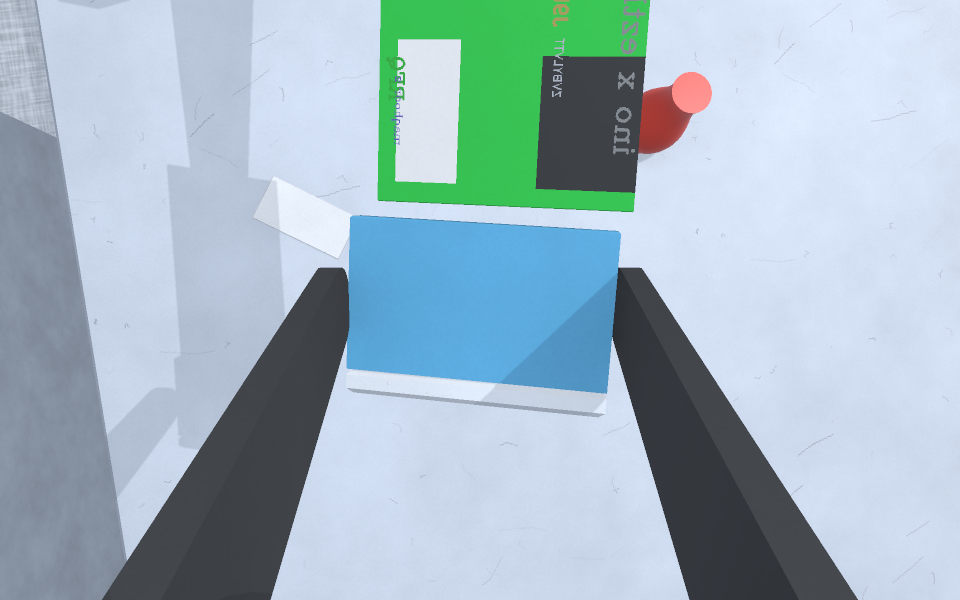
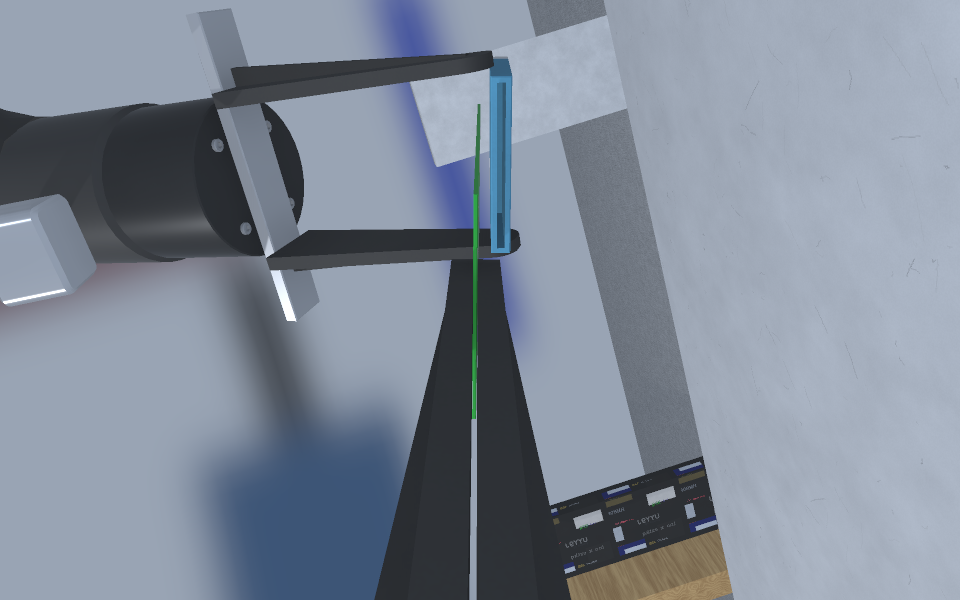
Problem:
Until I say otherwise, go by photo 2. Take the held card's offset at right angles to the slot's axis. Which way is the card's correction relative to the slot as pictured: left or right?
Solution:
Right
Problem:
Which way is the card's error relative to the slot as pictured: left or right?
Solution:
Left
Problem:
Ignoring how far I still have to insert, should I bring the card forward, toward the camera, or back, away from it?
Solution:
I should bring it forward.
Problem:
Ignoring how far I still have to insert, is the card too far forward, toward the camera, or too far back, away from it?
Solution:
It's too far back.
